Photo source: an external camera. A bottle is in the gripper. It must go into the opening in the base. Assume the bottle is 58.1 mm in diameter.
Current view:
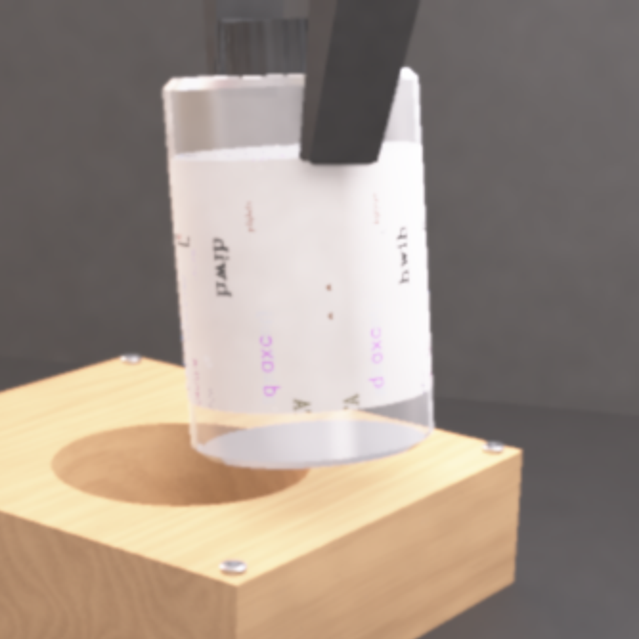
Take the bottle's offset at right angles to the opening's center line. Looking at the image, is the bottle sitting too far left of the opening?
No

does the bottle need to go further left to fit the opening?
yes

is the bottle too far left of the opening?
no

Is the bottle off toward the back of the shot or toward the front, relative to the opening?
Toward the front

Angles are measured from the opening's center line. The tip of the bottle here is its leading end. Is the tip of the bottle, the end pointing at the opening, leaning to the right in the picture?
Yes

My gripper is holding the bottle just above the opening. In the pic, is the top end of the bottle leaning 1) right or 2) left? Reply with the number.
2

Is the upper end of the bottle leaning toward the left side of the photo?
Yes

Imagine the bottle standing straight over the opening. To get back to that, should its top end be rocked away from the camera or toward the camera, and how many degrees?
Toward the camera, 6 degrees.

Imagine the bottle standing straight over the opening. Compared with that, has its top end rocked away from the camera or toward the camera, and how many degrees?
Away from the camera, 6 degrees.

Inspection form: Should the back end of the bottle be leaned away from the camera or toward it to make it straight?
The back end should be leaned 6° toward the camera.
